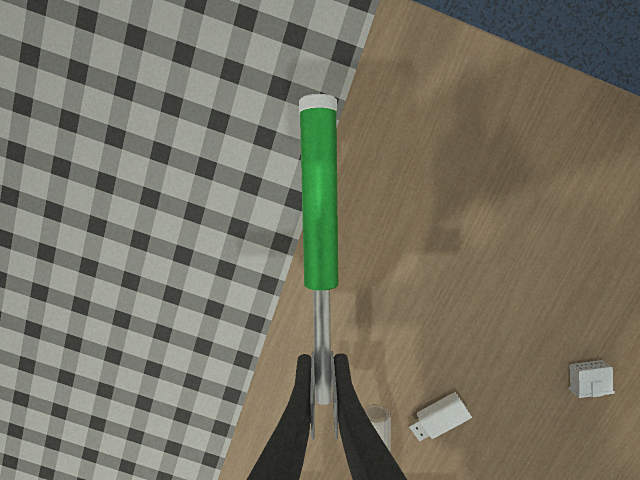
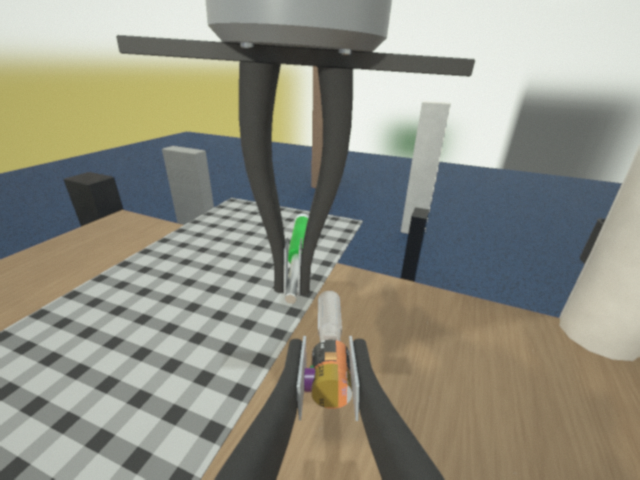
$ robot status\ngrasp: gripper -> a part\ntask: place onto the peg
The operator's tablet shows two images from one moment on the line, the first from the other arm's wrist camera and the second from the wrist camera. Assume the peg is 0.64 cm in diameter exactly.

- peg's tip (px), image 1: (323, 400)
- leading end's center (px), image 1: (376, 412)
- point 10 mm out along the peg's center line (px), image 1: (323, 424)
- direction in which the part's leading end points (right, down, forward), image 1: [-0.02, -0.99, -0.12]
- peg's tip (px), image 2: (290, 299)
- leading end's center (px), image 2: (329, 299)
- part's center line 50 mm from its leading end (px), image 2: (331, 379)
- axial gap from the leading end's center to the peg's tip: 3.1 mm
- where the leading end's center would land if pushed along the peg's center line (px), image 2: (329, 295)
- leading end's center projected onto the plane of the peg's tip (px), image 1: (376, 405)
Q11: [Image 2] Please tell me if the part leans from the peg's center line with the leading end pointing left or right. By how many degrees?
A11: 0°
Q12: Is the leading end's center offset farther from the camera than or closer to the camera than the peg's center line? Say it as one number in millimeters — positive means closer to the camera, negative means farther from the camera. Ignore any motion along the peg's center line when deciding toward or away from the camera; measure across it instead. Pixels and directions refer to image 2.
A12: 3.5
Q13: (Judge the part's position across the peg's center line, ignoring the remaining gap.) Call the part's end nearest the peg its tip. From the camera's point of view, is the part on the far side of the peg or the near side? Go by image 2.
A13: The near side
